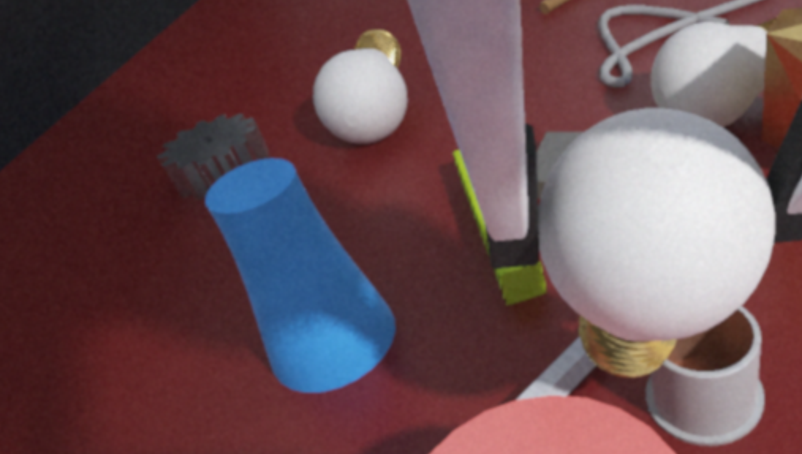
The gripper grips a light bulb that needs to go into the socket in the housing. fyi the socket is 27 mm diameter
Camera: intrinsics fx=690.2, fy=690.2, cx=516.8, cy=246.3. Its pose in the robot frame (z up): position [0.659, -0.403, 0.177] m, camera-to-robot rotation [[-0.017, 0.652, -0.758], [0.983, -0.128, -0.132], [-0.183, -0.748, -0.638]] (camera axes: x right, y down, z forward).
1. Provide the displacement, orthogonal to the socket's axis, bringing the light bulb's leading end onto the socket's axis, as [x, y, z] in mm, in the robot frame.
[-2.4, 20.7, 0.0]

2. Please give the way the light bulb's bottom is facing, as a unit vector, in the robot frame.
[-0.32, -0.14, -0.94]

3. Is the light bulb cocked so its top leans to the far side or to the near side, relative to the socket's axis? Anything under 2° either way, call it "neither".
Near side

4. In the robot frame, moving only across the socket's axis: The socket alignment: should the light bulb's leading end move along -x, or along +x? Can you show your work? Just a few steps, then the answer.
Move right ≈ 20.4 mm, along [0.09, 1.00, 0.00]
Move to the far side ≈ 4.3 mm, along [-1.00, 0.09, 0.00]
x: 20.4 × 0.09 + 4.3 × -1.0 = -2.5 mm
So: -x

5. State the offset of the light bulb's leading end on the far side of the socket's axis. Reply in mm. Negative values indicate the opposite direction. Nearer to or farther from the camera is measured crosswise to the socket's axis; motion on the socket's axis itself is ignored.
-4.3

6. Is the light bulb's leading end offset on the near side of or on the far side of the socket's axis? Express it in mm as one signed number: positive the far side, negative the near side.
-4.3

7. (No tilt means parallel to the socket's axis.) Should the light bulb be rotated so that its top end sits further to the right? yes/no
no

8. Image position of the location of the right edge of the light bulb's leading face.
(670, 335)

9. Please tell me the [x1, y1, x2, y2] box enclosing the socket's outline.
[653, 298, 754, 371]

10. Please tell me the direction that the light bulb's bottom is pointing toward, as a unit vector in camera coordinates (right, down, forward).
[0.04, 0.51, 0.86]

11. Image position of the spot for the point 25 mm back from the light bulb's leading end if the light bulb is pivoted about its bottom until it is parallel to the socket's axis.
(617, 267)

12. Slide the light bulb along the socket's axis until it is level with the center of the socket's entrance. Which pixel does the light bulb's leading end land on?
(627, 348)

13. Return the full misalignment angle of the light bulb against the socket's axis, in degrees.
20
